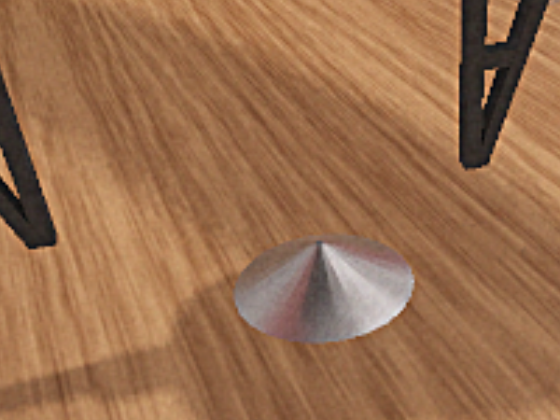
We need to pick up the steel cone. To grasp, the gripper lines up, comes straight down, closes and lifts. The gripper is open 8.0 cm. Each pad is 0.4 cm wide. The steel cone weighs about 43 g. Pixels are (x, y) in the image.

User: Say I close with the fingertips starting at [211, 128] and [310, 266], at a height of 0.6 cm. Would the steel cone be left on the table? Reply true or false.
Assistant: true
